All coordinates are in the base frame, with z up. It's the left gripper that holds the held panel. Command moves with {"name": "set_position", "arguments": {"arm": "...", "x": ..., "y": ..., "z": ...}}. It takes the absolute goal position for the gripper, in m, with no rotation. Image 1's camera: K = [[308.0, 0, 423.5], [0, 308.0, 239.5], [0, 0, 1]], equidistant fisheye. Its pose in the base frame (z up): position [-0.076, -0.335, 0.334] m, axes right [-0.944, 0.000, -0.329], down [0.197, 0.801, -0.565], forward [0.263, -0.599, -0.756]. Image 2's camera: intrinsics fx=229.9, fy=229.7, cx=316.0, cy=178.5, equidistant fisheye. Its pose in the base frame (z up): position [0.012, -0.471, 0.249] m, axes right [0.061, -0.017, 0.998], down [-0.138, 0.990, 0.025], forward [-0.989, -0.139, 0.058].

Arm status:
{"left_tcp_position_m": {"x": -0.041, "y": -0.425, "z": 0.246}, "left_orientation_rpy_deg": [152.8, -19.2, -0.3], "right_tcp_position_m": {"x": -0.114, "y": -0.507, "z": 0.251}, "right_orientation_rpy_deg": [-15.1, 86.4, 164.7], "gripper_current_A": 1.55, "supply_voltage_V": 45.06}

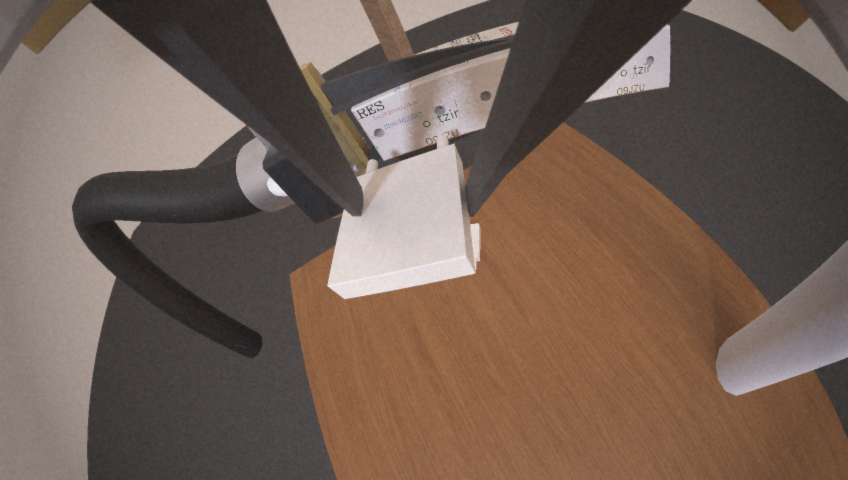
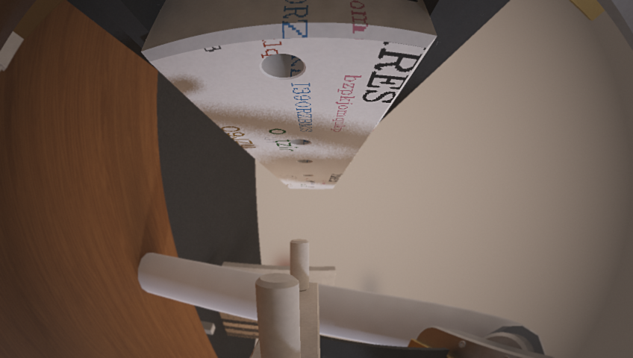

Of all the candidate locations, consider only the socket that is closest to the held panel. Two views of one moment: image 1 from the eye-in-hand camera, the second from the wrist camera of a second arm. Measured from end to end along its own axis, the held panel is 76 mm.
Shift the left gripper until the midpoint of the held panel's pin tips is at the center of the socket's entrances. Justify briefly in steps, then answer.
Now at {"x": -0.041, "y": -0.425, "z": 0.246}
Move by {"x": 0.000, "y": -0.029, "z": 0.000}
x: -0.041 + 0.000 = -0.041
y: -0.425 - 0.029 = -0.454
z: 0.246 + 0.000 = 0.246
Answer: {"name": "set_position", "arguments": {"arm": "left", "x": -0.041, "y": -0.454, "z": 0.246}}
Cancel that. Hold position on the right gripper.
{"name": "set_position", "arguments": {"arm": "right", "x": -0.114, "y": -0.507, "z": 0.251}}
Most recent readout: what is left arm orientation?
[152.8, -19.2, -0.3]
